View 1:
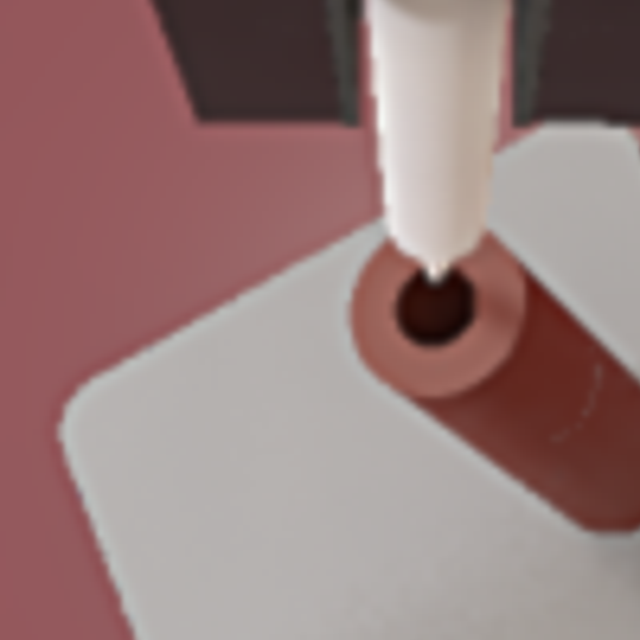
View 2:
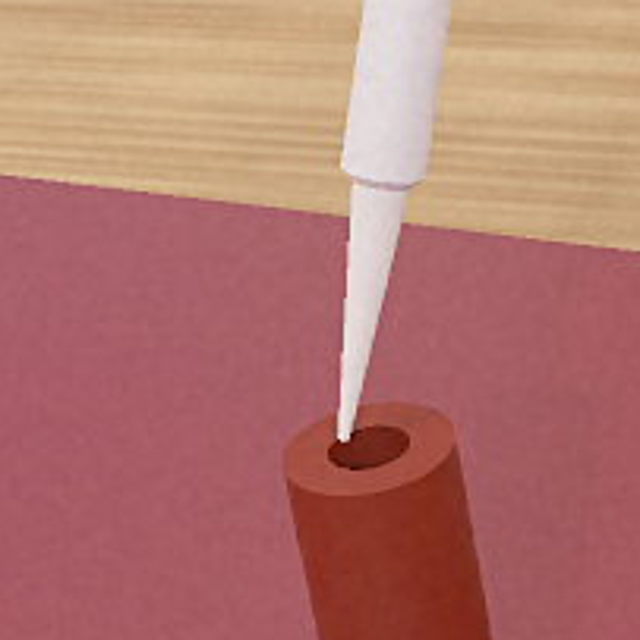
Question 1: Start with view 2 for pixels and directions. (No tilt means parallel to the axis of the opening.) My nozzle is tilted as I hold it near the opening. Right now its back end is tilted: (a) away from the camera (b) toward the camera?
a
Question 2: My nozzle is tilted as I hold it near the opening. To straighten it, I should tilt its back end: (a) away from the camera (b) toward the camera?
b
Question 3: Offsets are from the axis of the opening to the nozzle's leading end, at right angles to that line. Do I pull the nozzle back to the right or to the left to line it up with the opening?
right
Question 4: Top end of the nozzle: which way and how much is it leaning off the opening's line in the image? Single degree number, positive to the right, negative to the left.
18°
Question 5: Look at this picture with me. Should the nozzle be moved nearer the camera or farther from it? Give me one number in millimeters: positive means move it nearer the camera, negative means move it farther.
+1.9 mm
